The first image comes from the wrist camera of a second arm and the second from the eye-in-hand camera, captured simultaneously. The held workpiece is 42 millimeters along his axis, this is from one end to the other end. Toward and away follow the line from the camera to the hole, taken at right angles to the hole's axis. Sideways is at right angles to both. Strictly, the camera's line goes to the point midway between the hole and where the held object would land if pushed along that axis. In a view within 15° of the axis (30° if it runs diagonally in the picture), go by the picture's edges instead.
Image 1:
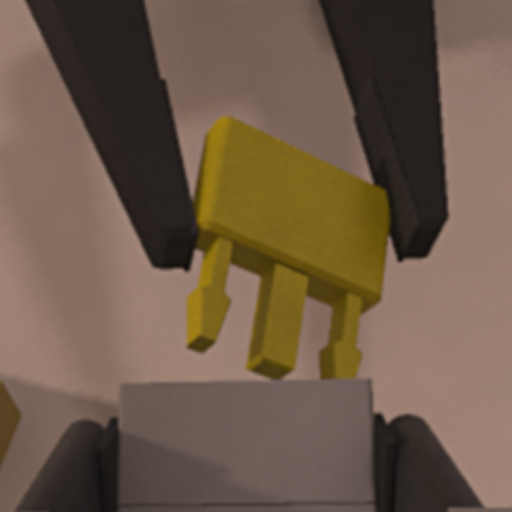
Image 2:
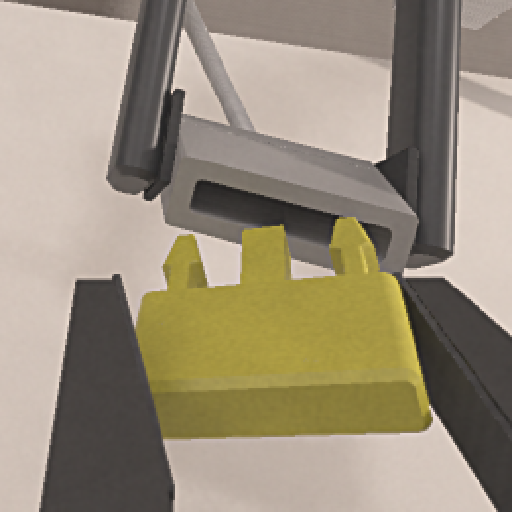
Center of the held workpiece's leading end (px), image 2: (266, 241)
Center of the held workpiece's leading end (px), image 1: (269, 371)
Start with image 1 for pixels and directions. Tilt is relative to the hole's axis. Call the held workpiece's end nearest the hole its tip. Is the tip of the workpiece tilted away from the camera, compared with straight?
No
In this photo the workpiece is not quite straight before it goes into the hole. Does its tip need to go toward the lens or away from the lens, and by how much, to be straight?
Away from the lens, 6°
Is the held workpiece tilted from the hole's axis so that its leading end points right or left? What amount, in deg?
9 degrees left
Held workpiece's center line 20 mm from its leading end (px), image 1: (285, 269)
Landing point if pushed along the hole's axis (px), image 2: (260, 227)
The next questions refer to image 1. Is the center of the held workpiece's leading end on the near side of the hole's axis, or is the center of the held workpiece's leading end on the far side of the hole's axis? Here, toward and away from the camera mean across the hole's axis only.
Far side
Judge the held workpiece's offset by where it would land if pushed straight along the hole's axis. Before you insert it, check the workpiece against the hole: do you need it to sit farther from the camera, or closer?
Closer
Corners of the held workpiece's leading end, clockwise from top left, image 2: (175, 236), (355, 216), (364, 247), (183, 265)
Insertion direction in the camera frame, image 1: [0.00, 0.96, -0.28]
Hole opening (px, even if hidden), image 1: (245, 396)
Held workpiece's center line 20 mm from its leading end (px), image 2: (266, 309)
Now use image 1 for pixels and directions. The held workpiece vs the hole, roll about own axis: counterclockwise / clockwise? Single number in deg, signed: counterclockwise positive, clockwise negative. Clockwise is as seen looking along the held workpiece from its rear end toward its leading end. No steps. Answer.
+28
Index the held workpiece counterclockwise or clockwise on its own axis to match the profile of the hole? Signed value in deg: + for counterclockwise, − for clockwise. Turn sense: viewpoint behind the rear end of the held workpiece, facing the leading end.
-28
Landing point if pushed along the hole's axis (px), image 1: (270, 401)
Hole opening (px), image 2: (289, 220)
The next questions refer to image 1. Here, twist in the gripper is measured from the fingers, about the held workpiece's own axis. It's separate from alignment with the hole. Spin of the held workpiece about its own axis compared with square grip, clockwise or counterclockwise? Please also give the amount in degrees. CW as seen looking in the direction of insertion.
16 degrees counterclockwise
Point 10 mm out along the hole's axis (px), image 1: (244, 338)
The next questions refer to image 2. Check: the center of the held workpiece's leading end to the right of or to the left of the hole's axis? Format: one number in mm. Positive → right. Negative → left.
-4.8
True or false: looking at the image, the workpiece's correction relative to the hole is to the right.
True
